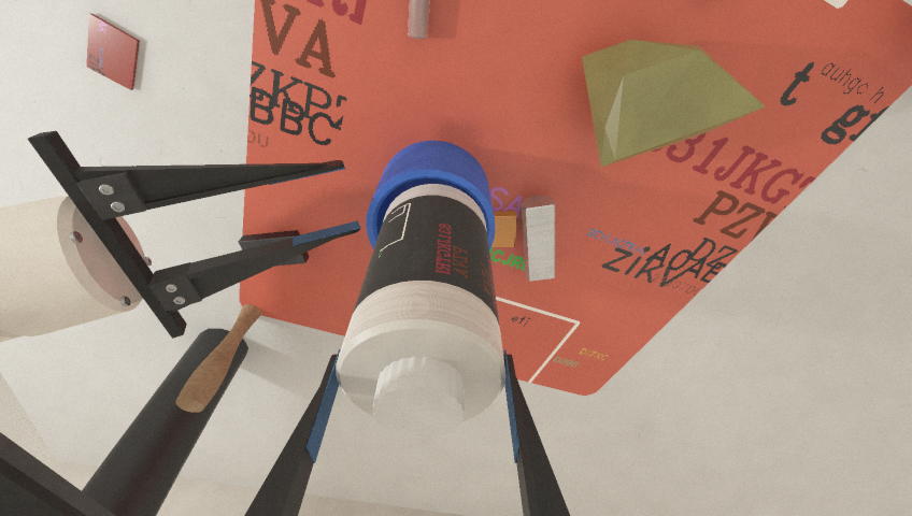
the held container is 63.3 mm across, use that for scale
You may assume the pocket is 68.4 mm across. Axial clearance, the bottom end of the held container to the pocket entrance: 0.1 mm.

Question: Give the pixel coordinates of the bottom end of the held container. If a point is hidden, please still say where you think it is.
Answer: (435, 229)
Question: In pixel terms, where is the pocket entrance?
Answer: (430, 231)
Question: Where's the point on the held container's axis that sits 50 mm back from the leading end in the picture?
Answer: (430, 280)
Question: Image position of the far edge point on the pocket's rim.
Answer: (426, 274)
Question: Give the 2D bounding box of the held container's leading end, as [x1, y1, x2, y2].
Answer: [387, 185, 482, 267]
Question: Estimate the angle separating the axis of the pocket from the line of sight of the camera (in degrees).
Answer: 31°
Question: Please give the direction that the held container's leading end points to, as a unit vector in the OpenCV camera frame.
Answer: [0.00, -0.58, 0.81]
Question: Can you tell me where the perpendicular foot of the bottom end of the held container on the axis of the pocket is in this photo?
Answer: (430, 231)
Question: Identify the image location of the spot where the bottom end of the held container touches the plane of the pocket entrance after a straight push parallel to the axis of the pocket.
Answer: (435, 229)
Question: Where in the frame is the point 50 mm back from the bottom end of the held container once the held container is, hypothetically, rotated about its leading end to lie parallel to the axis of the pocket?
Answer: (430, 280)
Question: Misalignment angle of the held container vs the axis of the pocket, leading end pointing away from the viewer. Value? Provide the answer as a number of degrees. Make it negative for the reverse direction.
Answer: 0
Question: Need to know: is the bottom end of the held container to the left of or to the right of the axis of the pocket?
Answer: right
